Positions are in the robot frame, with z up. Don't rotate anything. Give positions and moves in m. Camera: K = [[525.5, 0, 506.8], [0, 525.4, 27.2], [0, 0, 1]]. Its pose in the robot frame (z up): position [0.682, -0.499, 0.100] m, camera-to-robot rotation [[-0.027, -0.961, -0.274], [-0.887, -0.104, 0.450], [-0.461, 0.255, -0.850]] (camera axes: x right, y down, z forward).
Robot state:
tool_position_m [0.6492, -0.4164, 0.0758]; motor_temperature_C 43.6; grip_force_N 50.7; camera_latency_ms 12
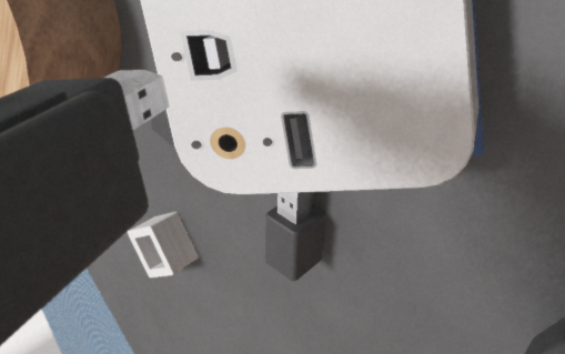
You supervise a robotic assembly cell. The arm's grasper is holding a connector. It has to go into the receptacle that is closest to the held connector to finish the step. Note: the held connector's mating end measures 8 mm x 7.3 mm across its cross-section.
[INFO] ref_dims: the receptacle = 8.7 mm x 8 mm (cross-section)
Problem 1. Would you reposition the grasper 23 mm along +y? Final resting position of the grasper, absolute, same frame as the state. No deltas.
[0.6492, -0.3934, 0.0758]

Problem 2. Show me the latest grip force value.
50.7 N

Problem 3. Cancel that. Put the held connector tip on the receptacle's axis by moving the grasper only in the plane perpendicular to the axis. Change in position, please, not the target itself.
[0.0000, 0.0000, 0.0000]
